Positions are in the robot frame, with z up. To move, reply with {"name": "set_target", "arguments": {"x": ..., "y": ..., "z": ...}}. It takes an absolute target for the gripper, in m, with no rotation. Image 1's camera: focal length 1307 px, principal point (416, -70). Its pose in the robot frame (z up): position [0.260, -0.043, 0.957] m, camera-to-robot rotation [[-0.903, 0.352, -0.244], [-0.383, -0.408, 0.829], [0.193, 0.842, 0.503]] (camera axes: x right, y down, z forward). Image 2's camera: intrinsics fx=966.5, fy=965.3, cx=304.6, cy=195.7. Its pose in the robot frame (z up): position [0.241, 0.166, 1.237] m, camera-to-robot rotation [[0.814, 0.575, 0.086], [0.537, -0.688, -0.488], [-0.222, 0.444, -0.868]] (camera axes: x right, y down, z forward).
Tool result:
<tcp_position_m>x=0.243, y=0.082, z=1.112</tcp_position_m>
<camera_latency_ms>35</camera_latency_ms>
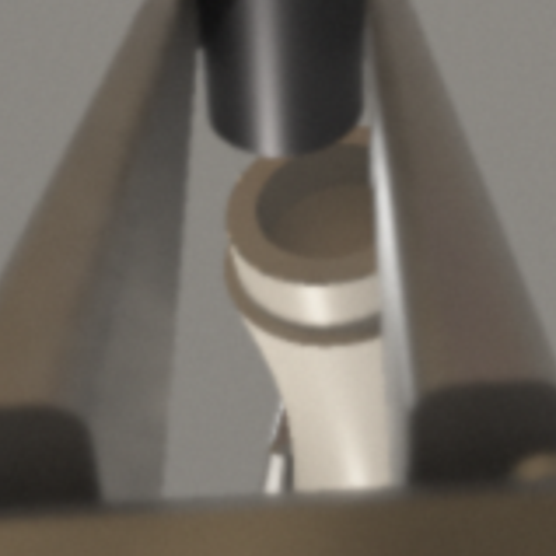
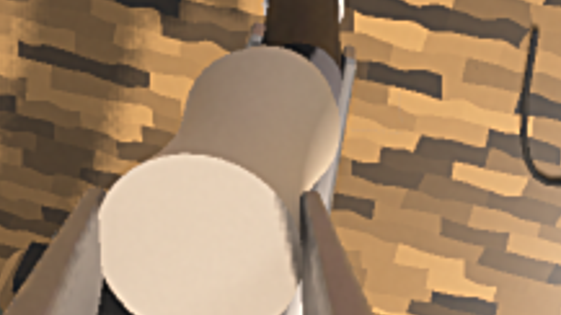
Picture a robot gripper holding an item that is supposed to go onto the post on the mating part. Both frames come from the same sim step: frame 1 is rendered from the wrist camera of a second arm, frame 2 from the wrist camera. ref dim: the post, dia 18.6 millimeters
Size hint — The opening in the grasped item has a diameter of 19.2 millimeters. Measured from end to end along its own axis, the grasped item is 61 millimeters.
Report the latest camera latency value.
35 ms
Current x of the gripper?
0.243
